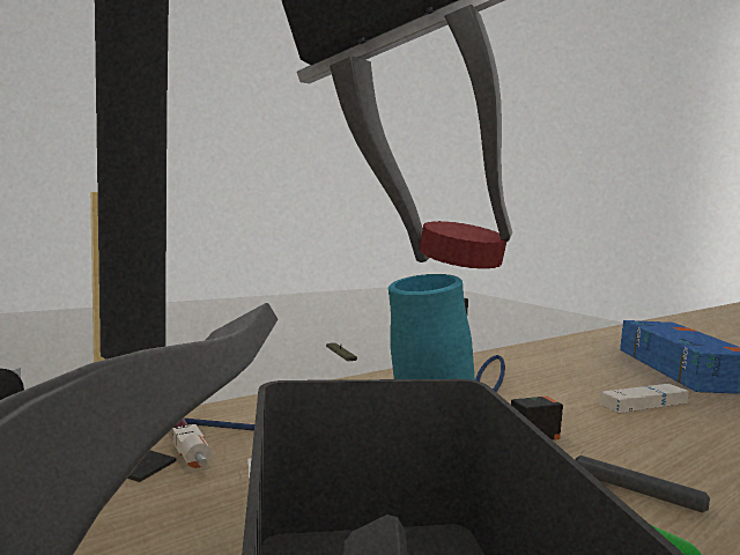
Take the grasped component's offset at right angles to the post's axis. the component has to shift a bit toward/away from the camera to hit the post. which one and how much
toward, 26 mm
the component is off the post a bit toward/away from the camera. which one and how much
away, 26 mm
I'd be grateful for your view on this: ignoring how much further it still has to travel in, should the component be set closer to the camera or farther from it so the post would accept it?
closer
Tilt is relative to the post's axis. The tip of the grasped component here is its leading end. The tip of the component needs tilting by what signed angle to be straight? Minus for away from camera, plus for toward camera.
+3°
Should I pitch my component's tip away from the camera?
No.
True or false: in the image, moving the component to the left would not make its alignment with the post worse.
True
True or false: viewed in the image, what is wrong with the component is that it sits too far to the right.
True
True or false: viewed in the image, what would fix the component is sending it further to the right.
False
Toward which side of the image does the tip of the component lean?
Left
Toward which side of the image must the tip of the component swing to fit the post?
Right
